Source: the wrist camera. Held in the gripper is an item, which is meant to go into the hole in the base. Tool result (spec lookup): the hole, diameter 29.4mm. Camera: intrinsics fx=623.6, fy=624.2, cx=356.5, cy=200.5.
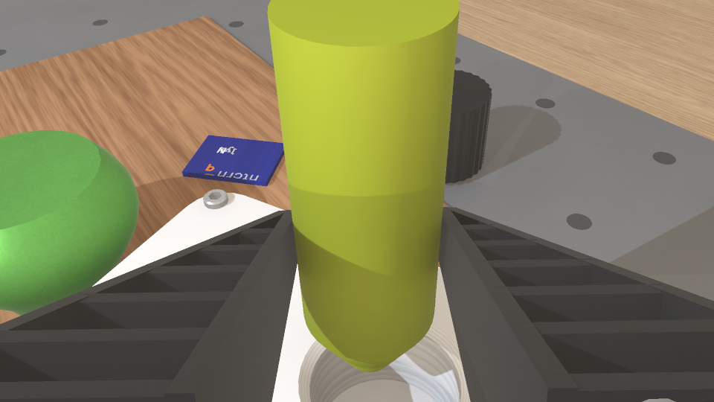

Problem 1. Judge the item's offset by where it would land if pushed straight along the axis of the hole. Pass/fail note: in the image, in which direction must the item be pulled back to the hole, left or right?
Right
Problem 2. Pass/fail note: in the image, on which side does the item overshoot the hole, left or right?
Left
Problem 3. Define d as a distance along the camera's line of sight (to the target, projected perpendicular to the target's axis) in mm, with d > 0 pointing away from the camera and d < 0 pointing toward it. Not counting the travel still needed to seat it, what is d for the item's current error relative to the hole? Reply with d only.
5.5
